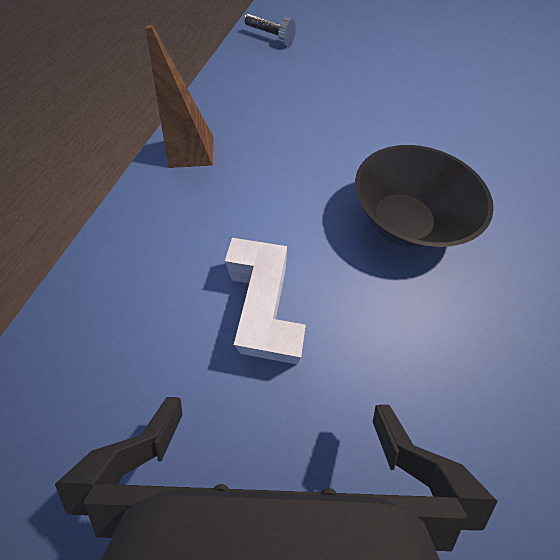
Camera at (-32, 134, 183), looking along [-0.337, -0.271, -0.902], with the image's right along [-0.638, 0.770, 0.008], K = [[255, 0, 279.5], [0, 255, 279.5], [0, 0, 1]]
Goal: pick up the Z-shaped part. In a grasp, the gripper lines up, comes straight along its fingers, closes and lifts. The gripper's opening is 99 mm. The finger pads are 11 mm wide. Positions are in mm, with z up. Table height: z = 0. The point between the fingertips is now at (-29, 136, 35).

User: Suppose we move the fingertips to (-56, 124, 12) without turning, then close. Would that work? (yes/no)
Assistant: no

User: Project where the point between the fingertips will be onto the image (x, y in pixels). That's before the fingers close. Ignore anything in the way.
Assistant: (290, 359)

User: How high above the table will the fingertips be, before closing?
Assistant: 12 mm
